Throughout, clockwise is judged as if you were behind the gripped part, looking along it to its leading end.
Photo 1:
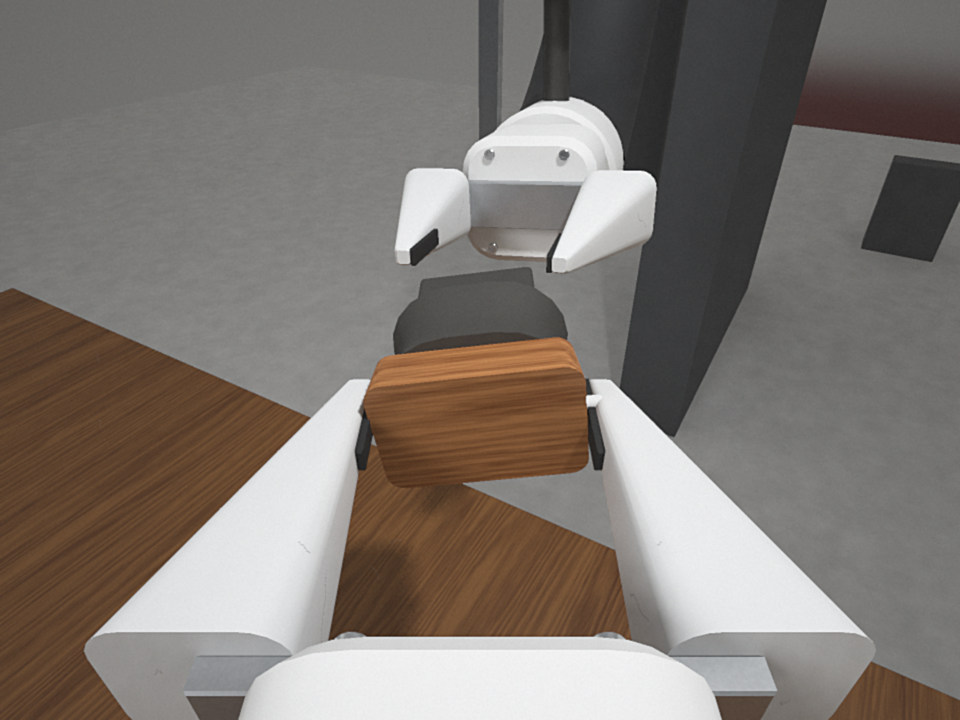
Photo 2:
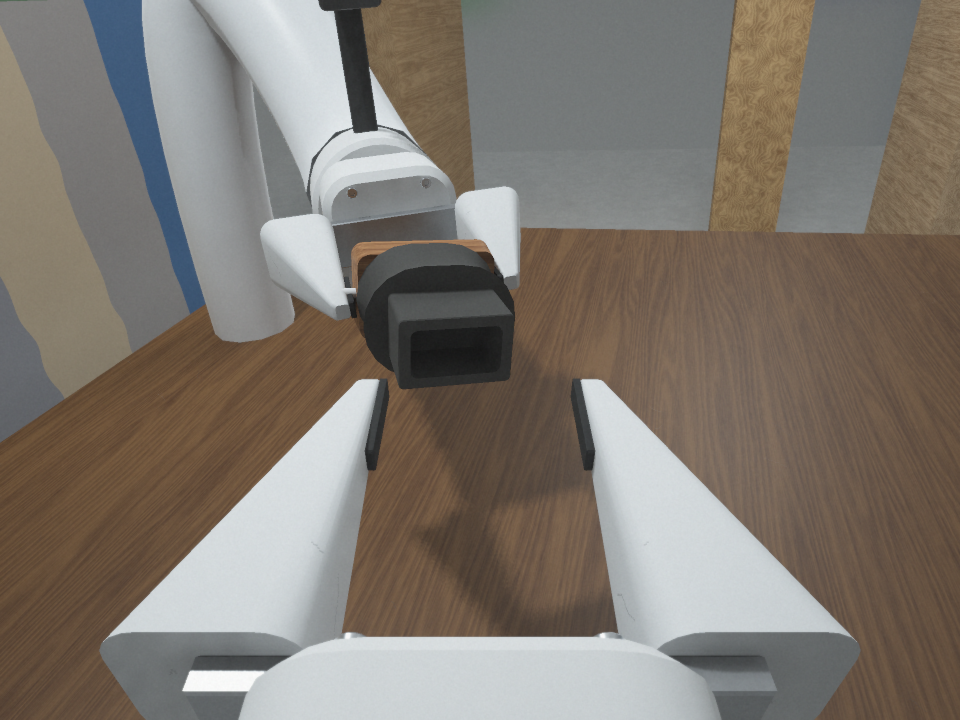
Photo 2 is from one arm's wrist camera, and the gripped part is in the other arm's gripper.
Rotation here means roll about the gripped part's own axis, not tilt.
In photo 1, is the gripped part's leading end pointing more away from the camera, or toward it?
away

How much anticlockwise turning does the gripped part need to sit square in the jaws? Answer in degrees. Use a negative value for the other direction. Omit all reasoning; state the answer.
-8
